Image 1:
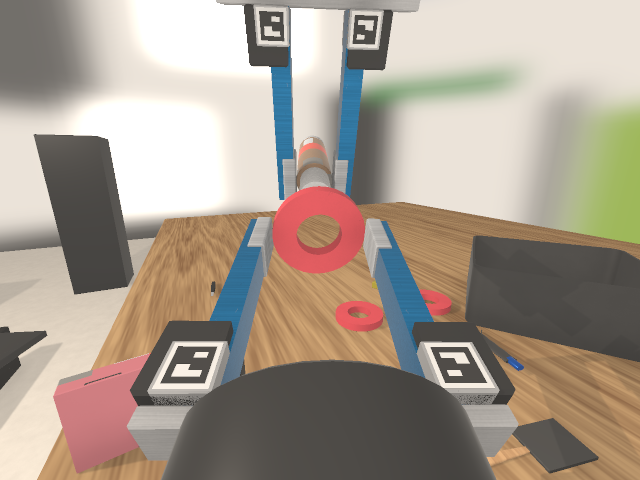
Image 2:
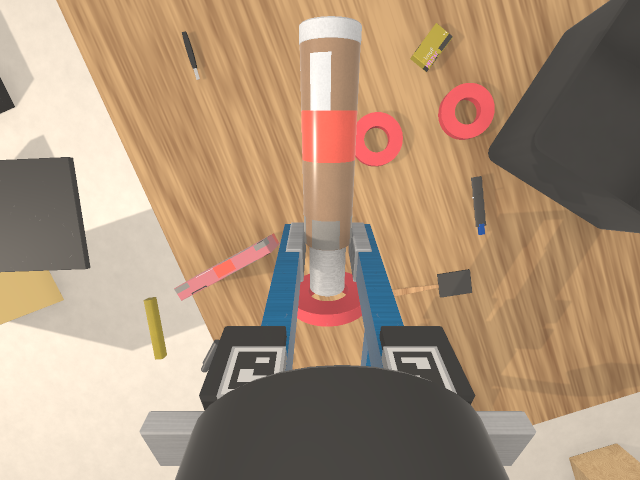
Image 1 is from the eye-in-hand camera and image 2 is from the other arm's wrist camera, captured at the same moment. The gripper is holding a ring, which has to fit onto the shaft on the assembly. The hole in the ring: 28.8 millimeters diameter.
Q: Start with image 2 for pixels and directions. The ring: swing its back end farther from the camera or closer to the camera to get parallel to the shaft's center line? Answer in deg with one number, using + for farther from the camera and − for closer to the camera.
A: 2
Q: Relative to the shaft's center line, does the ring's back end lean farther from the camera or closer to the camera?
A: Closer
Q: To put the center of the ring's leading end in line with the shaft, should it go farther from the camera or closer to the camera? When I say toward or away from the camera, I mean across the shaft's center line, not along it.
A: Closer
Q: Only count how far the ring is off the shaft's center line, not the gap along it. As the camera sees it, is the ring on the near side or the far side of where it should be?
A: the far side
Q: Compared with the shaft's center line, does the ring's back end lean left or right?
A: Right
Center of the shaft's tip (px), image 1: (315, 197)
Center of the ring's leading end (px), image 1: (318, 229)
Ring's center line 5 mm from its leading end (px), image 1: (318, 232)
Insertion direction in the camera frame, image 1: [-0.04, -0.51, 0.86]
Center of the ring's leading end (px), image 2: (328, 289)
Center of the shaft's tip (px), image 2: (327, 286)
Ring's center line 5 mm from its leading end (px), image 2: (328, 295)
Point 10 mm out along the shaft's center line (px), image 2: (326, 299)
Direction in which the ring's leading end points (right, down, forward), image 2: [-0.05, -0.93, -0.37]
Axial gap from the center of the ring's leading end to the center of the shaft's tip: 13.7 mm
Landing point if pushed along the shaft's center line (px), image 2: (328, 273)
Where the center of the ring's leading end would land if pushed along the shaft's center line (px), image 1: (317, 219)
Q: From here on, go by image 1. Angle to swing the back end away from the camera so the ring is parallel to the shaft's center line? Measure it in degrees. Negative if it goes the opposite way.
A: 1
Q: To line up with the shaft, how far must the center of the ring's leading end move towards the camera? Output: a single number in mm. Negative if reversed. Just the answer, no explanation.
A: 16.7
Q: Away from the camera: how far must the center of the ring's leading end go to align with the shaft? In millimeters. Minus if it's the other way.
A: -16.7
